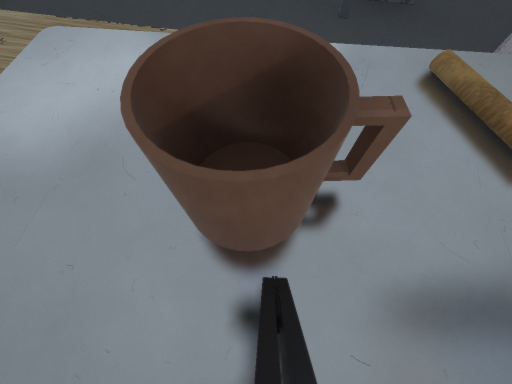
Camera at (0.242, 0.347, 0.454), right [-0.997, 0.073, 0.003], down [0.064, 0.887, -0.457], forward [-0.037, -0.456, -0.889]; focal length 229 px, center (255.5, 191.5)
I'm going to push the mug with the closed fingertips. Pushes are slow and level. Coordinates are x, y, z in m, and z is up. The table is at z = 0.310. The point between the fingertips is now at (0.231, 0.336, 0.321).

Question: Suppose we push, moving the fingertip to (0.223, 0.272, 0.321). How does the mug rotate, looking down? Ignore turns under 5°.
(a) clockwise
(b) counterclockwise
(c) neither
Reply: b

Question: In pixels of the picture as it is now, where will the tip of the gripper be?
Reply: (276, 180)

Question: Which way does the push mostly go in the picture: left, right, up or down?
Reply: up

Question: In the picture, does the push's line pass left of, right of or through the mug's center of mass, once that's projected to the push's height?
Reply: Right of it

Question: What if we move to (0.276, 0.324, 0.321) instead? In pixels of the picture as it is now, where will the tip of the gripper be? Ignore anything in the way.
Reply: (191, 267)

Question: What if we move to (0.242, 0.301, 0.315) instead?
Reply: (250, 228)

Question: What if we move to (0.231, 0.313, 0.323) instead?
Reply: (270, 240)

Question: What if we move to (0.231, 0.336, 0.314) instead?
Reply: (273, 285)
